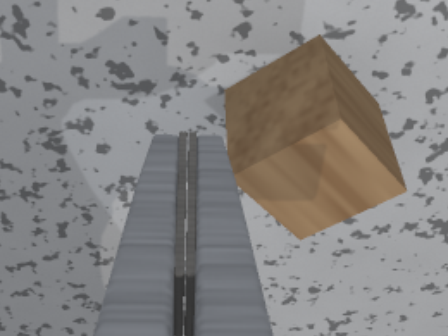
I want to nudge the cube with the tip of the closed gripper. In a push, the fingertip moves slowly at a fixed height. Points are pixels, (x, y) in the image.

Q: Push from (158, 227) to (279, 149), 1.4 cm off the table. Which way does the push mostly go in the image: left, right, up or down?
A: right

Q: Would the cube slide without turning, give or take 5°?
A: Yes.
